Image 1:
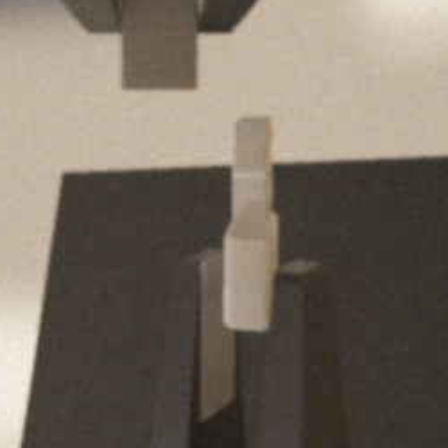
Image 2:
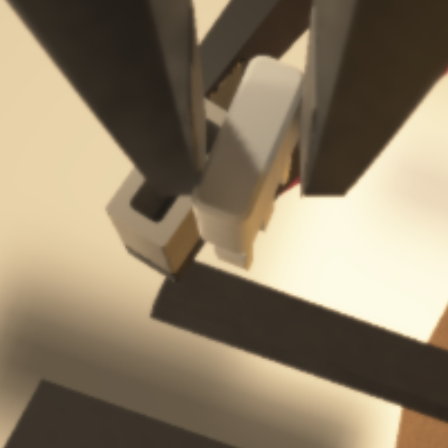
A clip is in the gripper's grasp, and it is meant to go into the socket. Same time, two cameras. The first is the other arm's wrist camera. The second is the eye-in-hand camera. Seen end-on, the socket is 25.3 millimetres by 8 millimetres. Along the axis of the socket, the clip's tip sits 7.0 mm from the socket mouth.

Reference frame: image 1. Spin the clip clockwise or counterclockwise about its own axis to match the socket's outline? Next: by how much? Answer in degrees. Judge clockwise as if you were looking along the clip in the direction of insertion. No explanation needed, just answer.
11° clockwise
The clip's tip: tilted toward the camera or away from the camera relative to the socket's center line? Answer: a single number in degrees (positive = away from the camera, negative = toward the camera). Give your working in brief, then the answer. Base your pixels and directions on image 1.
Tip at (254, 119)
30 mm back along its center line: (252, 253)
If it were straight, that would be at (252, 253)
The difference has a component of 0.0 px away from the camera
At about 1.11 px/mm, that's 0.0 / 1.11 = 0.0 mm
Its rear end leans asin(0.0 / 30) = 0° that way
Final answer: 0
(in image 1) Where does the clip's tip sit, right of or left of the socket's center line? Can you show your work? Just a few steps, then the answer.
Tip at (254, 119), socket at (159, 87)
Gap along the axis ≈ 7.0 mm
Pushed straight in, it lands at (254, 87)
Its miss has a component of 94.8 px right
Scale that way ≈ 4.62 px/mm
Offset = 94.8 / 4.62 = 20.5 mm
Final answer: right
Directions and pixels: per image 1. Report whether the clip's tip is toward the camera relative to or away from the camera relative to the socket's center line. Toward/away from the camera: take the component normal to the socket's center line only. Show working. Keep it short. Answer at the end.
Image 1: tip at (254, 119), socket at (159, 87)
Image 2: tip at (253, 216), socket at (176, 167)
Let g be the gap along the axis, d the offset away from image 1's camera, and s the offset to the right in image 1
s ≈ 20.5 mm
In image 1 it looks 6.9 mm out along the axis: 1.0 g - 0.03 d = 6.9
In image 2 it looks 12.5 mm across the axis (right is positive): -0.69 d + 0.72 s = 12.5
Solving: g = 7.0 mm, d = 3.3 mm
Final answer: away
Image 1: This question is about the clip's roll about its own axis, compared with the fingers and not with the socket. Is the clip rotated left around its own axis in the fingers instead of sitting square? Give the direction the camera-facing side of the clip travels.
no
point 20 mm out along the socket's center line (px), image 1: (159, 179)
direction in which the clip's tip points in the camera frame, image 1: [0.00, -1.00, -0.10]
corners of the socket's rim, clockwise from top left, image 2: (194, 110), (225, 129), (158, 225), (126, 205)
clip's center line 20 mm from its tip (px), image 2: (251, 183)
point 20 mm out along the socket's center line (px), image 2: (167, 130)
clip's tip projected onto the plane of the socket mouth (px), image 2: (253, 226)
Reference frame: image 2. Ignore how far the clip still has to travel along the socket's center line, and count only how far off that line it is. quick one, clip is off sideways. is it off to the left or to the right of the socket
to the right
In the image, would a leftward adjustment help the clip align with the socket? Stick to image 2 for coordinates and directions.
Yes
